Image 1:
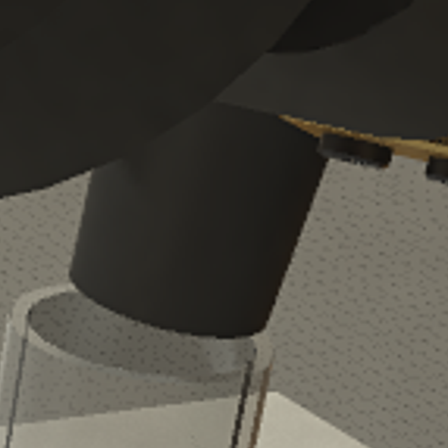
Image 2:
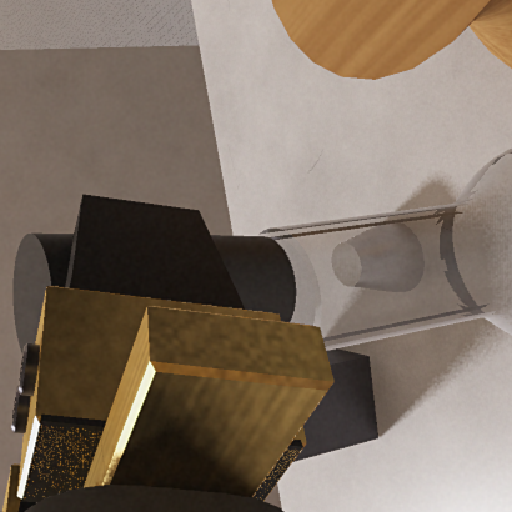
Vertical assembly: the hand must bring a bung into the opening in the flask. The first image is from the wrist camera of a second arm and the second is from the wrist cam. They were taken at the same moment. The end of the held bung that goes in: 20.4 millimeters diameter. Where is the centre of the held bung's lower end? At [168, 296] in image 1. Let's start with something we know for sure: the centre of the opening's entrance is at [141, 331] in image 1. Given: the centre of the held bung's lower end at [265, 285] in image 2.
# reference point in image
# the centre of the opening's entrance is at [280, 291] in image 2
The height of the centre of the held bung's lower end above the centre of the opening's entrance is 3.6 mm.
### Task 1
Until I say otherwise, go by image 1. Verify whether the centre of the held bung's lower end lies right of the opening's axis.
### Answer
Yes
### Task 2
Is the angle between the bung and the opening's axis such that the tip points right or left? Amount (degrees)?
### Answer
Left, 5 degrees
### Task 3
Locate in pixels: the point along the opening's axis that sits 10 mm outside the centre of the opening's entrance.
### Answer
[160, 226]
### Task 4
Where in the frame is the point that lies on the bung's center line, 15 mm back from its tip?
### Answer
[214, 138]
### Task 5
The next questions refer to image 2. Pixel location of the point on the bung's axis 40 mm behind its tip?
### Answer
[57, 299]
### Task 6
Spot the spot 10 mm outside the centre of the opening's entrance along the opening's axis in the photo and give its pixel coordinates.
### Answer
[233, 299]
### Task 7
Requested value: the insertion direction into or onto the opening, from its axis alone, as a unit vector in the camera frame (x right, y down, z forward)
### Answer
[0.93, -0.09, 0.36]
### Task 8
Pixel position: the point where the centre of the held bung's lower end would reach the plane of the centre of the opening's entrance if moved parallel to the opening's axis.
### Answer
[281, 283]
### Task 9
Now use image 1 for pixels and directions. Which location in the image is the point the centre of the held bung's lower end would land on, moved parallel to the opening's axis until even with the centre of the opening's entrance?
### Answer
[161, 333]
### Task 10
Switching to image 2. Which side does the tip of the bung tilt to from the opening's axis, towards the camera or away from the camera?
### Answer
Away
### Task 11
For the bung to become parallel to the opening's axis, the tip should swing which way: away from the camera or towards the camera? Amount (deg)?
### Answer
Towards, 3 degrees
